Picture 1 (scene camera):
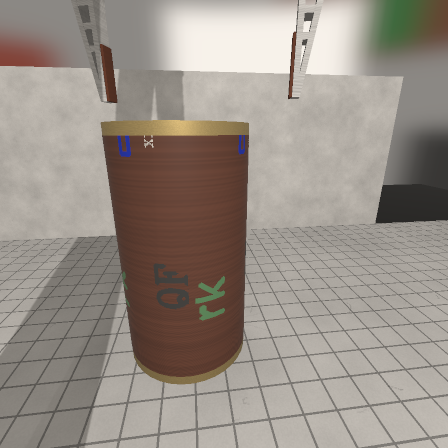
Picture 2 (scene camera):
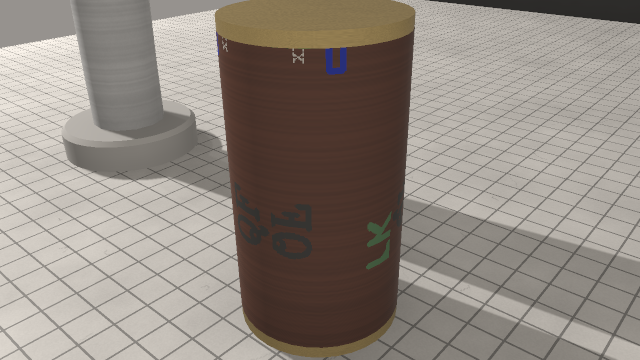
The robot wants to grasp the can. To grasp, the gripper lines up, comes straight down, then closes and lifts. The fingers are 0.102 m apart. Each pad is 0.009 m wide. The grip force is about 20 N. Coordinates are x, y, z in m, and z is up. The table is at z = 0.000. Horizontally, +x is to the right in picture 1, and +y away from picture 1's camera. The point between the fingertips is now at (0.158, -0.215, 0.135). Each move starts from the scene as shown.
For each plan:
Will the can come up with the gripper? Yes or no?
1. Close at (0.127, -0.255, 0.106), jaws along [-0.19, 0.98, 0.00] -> No
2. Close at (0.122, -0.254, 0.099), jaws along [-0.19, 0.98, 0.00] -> No
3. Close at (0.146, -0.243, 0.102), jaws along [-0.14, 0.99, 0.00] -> Yes
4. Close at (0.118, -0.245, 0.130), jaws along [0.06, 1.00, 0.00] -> No
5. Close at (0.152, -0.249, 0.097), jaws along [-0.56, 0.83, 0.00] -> Yes
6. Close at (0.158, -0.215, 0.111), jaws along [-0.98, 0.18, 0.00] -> No
